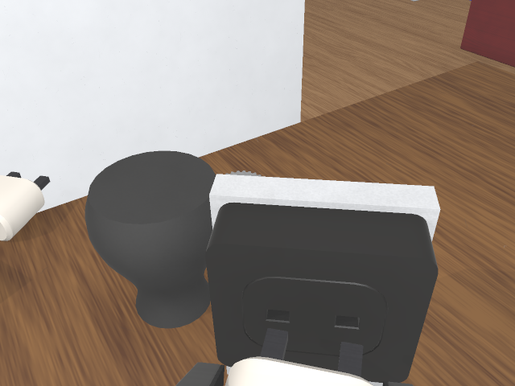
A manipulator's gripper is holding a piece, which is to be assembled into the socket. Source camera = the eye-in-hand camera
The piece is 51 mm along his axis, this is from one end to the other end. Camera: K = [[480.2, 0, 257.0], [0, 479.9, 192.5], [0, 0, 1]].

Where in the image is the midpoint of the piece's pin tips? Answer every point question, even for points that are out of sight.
(314, 339)
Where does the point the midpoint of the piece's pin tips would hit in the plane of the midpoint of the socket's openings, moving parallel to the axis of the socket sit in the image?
(315, 314)
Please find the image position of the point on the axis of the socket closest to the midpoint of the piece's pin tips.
(311, 344)
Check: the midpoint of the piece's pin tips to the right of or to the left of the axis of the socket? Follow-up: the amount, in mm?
1 mm right
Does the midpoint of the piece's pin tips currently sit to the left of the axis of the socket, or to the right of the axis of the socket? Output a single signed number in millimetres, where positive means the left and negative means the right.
-1
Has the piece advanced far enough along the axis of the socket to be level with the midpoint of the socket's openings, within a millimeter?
No
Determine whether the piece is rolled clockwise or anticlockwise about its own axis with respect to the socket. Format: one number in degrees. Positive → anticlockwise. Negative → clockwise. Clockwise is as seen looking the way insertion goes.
0.0
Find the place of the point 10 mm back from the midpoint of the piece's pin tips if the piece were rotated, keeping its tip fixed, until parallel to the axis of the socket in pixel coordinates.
(313, 369)
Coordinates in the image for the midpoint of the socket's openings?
(312, 319)
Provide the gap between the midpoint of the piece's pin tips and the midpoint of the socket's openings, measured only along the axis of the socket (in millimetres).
9
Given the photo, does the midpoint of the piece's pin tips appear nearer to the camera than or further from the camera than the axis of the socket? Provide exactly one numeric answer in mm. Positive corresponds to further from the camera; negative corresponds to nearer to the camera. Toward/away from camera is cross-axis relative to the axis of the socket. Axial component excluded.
-3
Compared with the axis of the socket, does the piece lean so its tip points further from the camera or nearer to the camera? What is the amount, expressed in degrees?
0.1 degrees nearer
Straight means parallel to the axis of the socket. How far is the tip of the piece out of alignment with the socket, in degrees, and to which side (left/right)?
6.2 degrees, right
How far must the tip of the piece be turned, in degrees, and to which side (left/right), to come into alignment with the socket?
6.2 degrees, left
